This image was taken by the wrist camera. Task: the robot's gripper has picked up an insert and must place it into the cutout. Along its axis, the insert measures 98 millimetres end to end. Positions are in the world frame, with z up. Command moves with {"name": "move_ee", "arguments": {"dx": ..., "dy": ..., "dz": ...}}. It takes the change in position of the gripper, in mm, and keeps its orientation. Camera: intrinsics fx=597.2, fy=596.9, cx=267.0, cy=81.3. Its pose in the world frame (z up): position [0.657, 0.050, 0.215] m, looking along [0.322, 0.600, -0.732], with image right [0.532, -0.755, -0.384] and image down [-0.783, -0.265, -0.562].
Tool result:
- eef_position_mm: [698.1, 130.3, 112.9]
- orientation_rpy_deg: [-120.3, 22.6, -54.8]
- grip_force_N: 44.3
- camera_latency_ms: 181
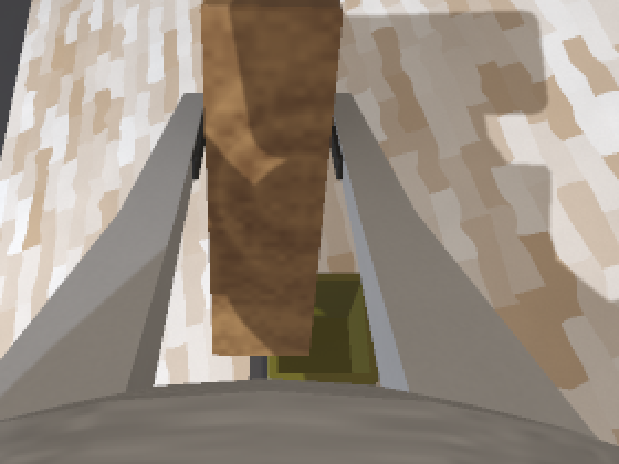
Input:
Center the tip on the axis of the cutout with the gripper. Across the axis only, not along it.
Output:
{"name": "move_ee", "arguments": {"dx": 9.0, "dy": -13.1, "dz": -6.7}}
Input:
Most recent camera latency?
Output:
181 ms
